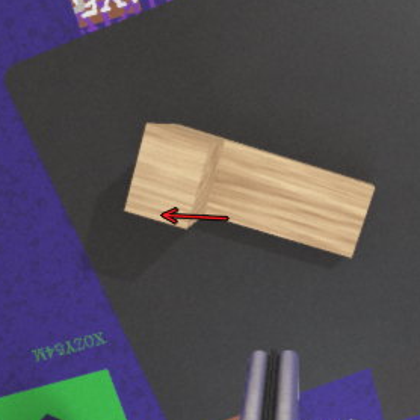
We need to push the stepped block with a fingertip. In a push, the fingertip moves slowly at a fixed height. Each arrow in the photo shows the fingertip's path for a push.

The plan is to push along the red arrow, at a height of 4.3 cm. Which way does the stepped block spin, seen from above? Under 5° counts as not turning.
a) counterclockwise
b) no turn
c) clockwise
c

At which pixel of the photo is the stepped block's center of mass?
[230, 184]
